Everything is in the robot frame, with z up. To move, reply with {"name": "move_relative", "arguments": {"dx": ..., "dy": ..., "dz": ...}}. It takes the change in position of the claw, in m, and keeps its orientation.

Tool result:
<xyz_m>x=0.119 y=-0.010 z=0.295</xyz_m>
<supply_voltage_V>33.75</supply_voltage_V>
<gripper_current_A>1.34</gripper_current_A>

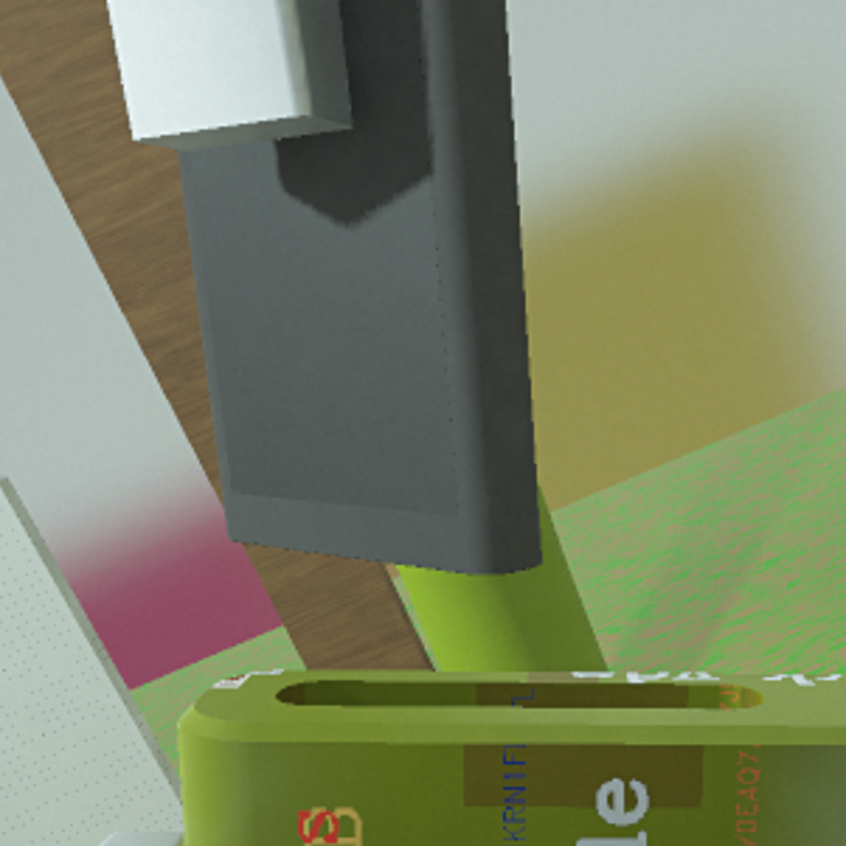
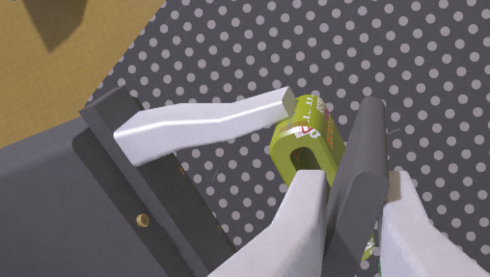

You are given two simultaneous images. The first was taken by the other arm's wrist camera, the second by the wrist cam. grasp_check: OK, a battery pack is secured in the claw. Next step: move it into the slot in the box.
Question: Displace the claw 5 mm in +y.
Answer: {"name": "move_relative", "arguments": {"dx": 0.000, "dy": 0.005, "dz": 0.000}}
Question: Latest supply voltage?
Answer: 33.75 V
